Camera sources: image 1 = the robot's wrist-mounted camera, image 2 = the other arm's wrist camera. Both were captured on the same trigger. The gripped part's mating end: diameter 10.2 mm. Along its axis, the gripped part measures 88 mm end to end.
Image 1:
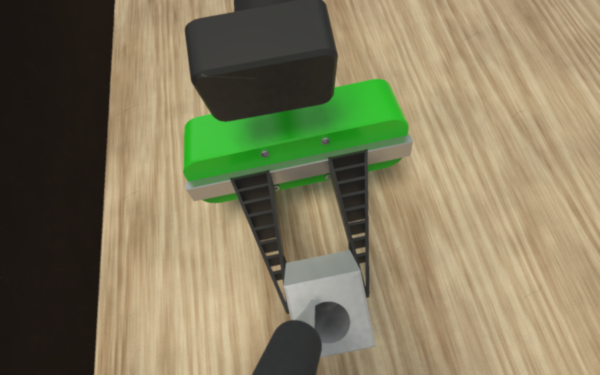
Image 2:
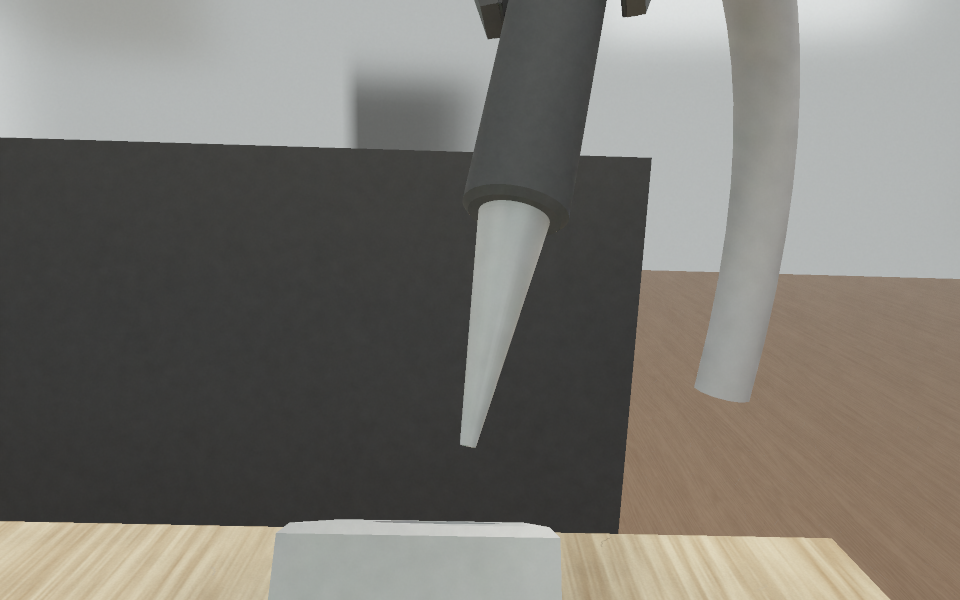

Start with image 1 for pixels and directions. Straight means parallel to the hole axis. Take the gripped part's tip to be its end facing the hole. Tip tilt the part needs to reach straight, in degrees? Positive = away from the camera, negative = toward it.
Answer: -2°
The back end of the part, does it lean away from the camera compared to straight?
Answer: No
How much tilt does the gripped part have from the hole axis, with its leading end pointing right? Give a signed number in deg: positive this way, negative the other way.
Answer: +10
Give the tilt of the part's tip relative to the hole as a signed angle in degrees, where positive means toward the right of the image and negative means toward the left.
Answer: +10°
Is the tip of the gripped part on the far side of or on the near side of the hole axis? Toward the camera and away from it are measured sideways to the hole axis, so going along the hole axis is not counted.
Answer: near side
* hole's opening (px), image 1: [328, 322]
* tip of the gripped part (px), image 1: [312, 301]
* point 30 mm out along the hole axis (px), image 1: [335, 363]
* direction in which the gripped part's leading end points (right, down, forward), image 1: [0.18, -0.09, 0.98]
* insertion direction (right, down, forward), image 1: [-0.01, -0.10, 1.00]
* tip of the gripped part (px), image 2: [467, 446]
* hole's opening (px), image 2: [436, 522]
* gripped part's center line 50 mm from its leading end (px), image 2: [535, 110]
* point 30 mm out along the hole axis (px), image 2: [444, 321]
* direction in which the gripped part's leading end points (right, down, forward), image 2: [-0.20, 0.94, -0.29]
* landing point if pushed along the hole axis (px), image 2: [465, 525]
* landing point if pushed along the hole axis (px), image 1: [311, 292]
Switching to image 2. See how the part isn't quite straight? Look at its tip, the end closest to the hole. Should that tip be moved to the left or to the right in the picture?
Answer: Right
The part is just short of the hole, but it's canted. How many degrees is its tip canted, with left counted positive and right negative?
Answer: +10°
